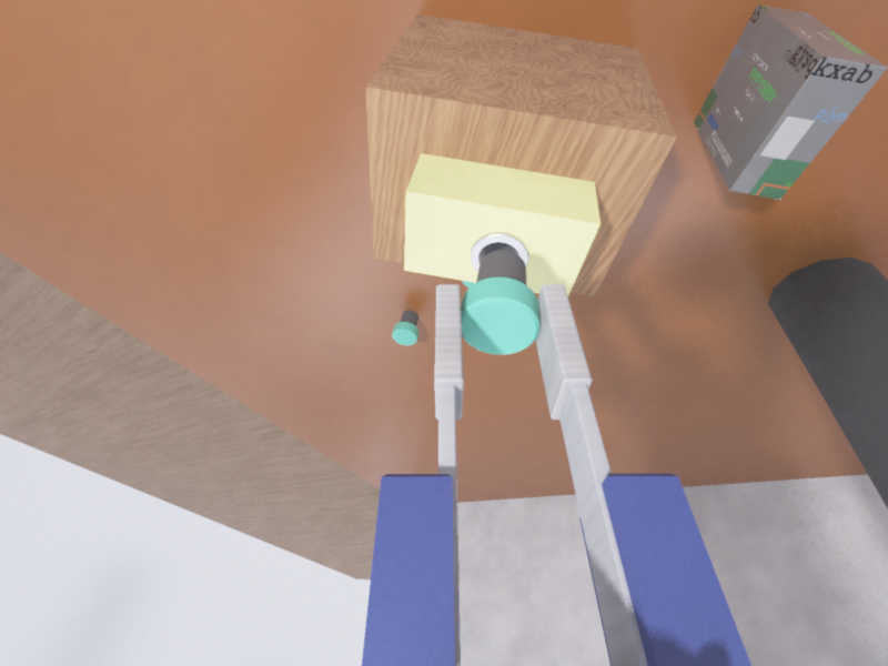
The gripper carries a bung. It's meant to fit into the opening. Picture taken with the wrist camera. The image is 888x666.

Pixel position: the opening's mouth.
(499, 259)
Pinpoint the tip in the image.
(502, 269)
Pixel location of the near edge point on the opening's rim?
(500, 242)
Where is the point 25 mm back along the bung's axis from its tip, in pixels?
(498, 320)
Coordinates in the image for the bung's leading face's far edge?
(500, 288)
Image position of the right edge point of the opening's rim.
(520, 260)
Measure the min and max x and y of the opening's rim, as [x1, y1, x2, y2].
[478, 242, 520, 274]
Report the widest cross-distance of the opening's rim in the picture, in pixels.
42 px
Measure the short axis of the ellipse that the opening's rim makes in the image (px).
33 px
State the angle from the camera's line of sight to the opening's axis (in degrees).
39.3°
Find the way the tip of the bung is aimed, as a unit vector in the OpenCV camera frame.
[0.14, -0.71, 0.69]
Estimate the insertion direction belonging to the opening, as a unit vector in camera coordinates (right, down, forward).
[0.15, -0.75, 0.64]
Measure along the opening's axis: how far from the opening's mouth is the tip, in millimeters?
26.6 mm
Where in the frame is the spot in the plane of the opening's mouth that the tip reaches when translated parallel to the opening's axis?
(506, 224)
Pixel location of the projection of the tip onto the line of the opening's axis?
(494, 304)
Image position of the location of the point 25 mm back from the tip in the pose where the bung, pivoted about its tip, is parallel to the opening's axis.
(497, 323)
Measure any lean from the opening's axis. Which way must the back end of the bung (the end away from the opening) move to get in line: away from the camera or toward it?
Away from the camera
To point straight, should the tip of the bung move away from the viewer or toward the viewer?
toward
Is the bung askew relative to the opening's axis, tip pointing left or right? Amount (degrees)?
Left, 1.0°
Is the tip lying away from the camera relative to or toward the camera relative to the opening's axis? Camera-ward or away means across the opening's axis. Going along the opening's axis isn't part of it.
Toward
